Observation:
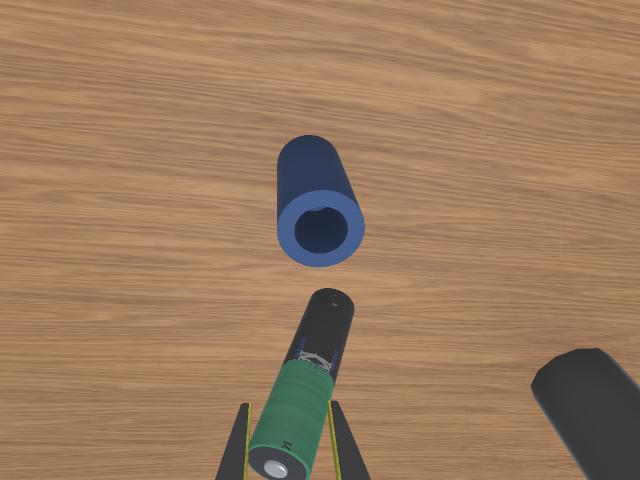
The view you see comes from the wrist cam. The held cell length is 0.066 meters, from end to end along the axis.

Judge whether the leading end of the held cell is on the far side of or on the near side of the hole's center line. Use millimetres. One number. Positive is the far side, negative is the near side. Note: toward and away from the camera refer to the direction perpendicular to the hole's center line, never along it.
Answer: 32
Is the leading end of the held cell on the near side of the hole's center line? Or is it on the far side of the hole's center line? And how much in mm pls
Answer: 32 mm to the far side
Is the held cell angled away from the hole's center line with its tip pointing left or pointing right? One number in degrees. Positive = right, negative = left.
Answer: 20
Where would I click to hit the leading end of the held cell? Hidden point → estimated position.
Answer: (332, 305)
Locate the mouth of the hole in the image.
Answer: (321, 230)
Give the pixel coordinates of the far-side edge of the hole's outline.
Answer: (325, 253)
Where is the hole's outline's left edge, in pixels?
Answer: (294, 235)
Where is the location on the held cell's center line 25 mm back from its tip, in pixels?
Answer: (315, 352)
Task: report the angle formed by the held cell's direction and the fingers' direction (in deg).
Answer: 20
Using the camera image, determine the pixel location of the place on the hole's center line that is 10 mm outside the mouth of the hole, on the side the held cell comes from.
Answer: (324, 245)
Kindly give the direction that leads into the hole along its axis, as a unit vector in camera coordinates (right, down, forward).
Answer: [-0.09, -0.51, 0.86]
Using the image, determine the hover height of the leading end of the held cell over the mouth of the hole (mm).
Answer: 5
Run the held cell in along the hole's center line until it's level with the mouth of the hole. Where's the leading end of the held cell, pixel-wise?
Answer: (330, 298)
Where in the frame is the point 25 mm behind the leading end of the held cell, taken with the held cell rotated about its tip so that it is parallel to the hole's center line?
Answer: (340, 352)
